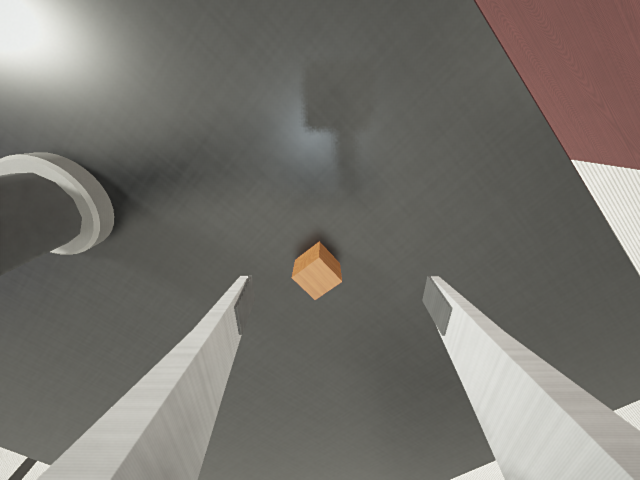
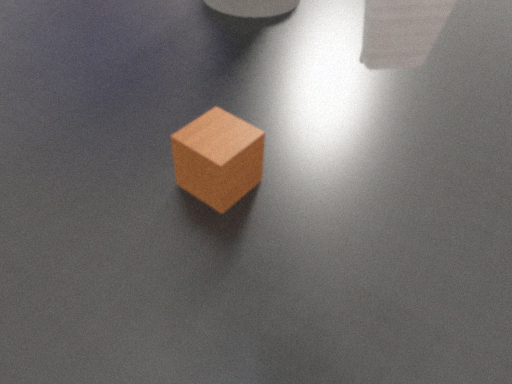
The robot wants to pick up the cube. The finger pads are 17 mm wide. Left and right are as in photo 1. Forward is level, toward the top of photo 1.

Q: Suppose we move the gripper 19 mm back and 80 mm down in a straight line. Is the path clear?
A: Yes.
